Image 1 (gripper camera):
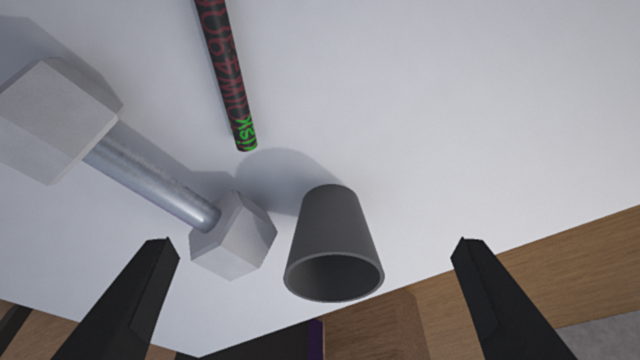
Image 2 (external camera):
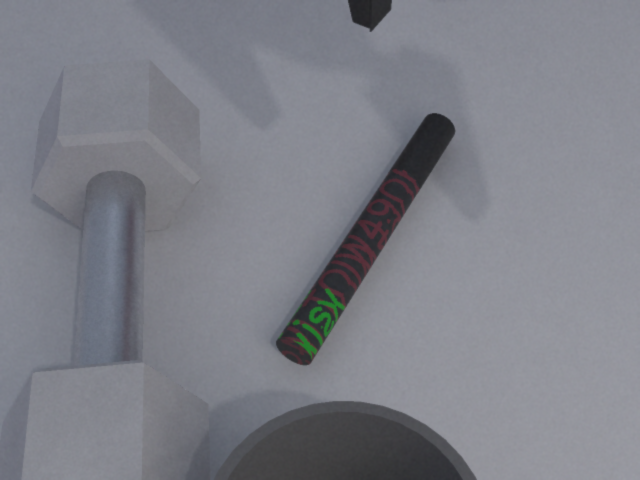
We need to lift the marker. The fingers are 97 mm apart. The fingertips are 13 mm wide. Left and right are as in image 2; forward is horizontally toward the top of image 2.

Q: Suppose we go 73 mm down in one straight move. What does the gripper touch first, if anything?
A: Nothing
